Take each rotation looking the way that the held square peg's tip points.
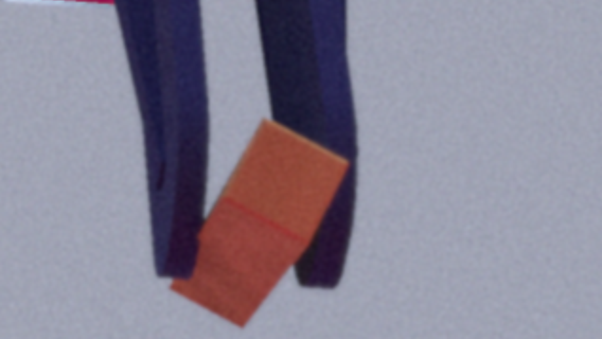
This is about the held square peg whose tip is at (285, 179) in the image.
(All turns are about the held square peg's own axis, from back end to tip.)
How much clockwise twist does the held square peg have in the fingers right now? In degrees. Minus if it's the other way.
-25
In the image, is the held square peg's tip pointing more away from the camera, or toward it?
toward
